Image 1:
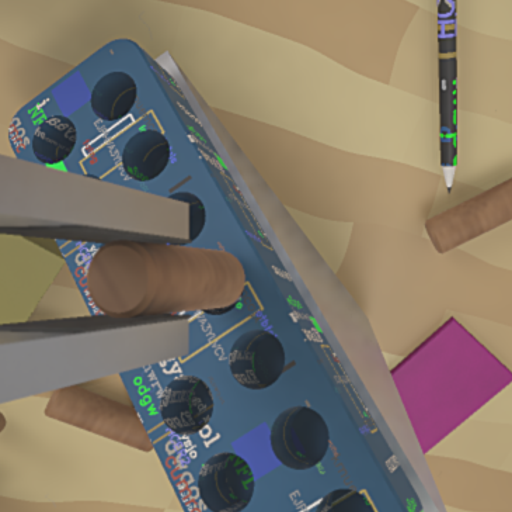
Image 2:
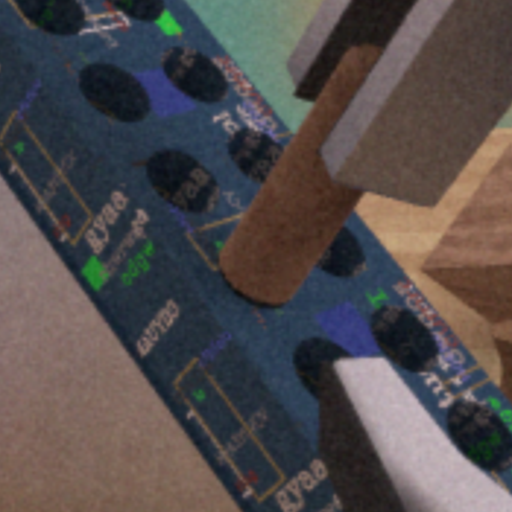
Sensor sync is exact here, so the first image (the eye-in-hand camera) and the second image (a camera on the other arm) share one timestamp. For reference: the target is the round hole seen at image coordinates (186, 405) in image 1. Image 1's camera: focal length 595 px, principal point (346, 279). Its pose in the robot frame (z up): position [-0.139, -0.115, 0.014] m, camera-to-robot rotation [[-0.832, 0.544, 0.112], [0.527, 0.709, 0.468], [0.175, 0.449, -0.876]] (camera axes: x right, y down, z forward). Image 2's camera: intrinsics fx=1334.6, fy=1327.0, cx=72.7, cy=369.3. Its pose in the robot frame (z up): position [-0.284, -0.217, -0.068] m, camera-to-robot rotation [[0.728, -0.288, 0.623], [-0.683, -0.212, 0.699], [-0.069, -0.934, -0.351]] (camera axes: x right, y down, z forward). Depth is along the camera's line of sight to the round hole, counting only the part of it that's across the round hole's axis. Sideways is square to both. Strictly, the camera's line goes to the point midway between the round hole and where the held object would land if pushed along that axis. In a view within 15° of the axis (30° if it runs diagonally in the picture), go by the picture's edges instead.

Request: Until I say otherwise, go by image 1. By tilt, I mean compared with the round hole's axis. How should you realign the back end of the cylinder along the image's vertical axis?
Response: Tilt it up

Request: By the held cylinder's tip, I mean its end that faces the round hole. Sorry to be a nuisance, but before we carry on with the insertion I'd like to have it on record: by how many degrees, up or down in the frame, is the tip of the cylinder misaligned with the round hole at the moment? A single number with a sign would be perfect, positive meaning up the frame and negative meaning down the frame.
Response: +9°

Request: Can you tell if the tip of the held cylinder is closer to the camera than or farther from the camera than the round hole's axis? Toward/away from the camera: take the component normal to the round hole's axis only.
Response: Closer

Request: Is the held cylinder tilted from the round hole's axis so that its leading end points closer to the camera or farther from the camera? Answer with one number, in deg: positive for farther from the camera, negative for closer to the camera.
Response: 2

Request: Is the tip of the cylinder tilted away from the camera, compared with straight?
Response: Yes

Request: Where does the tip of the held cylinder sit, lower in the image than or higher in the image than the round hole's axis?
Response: Higher

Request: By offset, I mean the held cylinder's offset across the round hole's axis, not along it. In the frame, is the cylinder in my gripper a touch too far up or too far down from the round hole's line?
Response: up

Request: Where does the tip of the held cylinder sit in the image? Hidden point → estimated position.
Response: (219, 279)

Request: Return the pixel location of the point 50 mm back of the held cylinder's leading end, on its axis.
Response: (121, 279)

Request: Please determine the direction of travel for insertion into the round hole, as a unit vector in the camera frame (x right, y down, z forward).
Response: [0.23, 0.15, 0.96]

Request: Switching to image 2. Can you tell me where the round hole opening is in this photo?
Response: (261, 158)

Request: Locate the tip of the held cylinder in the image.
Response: (254, 277)

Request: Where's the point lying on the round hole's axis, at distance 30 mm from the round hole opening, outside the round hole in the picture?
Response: (338, 60)

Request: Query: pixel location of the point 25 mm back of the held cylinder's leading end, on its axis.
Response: (317, 183)

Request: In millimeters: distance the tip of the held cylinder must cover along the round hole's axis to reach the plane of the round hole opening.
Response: 1.2 mm

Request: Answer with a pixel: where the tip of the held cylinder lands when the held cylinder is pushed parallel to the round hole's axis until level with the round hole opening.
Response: (250, 281)

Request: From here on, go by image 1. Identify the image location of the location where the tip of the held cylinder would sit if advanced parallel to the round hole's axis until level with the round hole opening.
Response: (221, 279)

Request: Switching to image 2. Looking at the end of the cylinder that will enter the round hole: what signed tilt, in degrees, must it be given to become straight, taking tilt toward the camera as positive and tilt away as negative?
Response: -6°

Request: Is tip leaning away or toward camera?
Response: toward

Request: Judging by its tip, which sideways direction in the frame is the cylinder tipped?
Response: Right

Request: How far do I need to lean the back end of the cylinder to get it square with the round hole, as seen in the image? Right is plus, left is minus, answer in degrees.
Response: 6°
